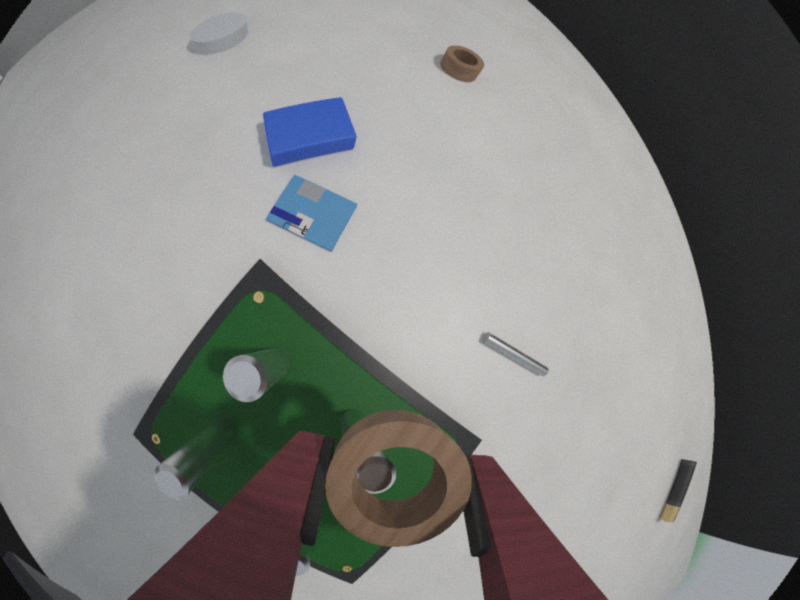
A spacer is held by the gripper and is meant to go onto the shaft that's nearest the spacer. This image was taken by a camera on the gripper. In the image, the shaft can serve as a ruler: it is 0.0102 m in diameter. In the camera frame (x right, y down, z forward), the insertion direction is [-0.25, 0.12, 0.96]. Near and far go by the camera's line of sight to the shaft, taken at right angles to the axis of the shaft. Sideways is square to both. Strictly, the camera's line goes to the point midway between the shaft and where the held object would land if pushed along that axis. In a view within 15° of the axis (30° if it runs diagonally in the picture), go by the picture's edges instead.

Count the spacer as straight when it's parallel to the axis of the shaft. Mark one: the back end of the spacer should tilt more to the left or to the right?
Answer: right
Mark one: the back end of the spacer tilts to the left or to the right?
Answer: left
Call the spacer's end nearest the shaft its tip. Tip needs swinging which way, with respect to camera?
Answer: Toward the camera.
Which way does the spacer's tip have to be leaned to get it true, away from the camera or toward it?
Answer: Toward
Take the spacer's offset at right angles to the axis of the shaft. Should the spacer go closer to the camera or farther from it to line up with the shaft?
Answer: Farther
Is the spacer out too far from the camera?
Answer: No
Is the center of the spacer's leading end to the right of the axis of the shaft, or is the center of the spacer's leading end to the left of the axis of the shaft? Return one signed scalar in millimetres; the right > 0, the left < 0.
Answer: +5
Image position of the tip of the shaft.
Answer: (375, 477)
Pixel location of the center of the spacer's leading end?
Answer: (394, 467)
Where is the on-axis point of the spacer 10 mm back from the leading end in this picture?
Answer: (398, 484)
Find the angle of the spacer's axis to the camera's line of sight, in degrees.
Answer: 21.1°
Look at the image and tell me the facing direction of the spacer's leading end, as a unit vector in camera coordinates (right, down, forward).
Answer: [-0.09, 0.20, 0.97]
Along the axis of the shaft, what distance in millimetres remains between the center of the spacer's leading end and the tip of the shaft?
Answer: 2 mm
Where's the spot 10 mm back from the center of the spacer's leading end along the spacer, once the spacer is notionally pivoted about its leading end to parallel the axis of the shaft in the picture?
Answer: (407, 487)
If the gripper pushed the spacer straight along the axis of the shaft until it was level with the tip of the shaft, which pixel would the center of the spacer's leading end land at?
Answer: (392, 462)
